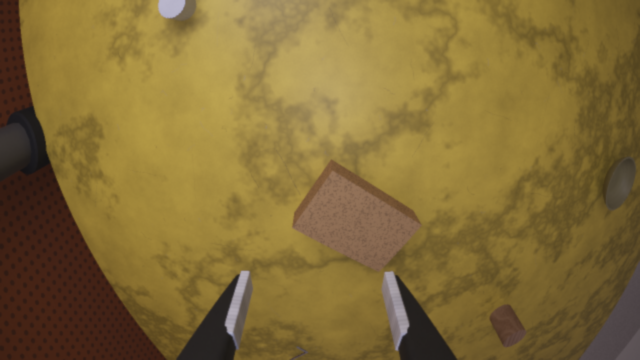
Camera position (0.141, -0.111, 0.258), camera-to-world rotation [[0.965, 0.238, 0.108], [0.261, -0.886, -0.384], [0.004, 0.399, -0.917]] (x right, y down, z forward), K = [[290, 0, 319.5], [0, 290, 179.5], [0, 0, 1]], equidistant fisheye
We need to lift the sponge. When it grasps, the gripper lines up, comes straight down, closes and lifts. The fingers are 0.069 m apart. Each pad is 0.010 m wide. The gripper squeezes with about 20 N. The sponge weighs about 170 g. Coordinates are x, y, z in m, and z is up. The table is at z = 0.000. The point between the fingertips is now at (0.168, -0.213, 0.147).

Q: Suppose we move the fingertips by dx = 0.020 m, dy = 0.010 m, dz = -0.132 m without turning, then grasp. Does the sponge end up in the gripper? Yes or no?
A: No

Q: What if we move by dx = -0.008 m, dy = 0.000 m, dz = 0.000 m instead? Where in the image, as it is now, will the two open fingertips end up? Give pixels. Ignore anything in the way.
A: (237, 276) and (369, 278)

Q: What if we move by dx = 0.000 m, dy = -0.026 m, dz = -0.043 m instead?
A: (258, 264) and (357, 265)

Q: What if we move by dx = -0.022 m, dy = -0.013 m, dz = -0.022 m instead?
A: (220, 260) and (333, 264)

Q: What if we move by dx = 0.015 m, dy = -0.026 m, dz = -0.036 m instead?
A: (277, 275) and (379, 275)
